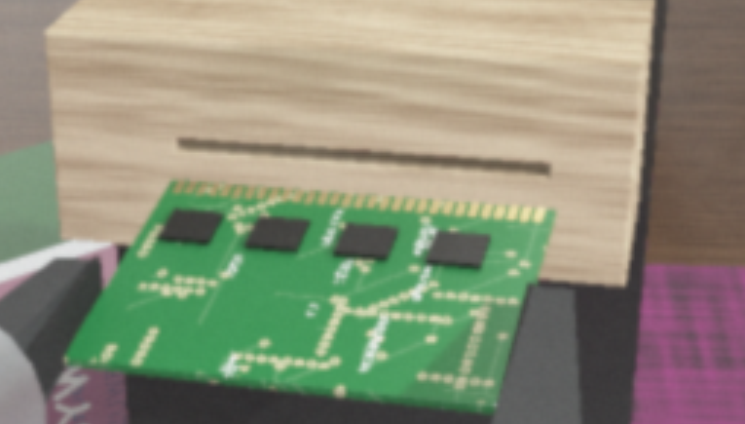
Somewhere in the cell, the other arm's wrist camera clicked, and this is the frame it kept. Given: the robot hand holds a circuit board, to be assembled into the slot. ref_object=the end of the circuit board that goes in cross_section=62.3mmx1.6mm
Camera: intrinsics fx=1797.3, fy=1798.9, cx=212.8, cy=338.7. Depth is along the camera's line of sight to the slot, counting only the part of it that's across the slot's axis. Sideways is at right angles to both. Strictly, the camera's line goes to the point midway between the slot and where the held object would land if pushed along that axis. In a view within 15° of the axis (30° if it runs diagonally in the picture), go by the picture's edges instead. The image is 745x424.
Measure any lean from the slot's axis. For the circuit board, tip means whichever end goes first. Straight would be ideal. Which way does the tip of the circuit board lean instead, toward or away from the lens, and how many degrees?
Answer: Toward the lens, 10°
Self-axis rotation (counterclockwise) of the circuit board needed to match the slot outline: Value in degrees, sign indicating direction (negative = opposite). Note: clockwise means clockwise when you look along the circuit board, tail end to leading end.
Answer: -1
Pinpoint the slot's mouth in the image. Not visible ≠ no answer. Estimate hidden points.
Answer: (357, 157)
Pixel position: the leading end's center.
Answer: (358, 197)
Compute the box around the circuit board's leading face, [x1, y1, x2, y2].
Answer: [178, 179, 549, 216]
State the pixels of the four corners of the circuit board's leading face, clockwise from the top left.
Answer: (178, 179), (549, 207), (549, 216), (179, 187)
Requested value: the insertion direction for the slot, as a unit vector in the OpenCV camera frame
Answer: [0.26, -0.45, 0.85]
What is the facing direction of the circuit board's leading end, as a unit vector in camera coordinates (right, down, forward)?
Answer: [0.30, -0.59, 0.75]
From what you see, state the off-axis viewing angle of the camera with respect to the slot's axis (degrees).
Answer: 24°
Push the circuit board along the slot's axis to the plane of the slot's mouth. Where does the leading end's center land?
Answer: (376, 160)
